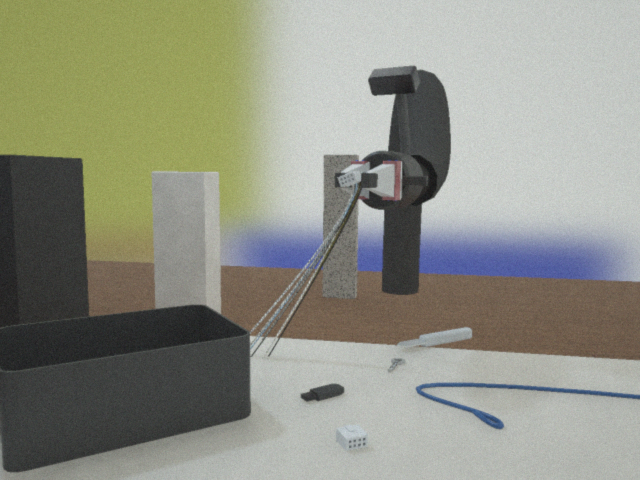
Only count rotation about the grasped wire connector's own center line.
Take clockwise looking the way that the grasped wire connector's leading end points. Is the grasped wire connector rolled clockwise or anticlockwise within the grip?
clockwise
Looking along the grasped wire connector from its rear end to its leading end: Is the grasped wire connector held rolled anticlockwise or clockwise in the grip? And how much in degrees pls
21° clockwise
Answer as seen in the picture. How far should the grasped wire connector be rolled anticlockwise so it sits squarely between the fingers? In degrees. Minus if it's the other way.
-21
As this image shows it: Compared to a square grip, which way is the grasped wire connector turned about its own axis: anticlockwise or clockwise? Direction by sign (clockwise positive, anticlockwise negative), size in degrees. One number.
-21
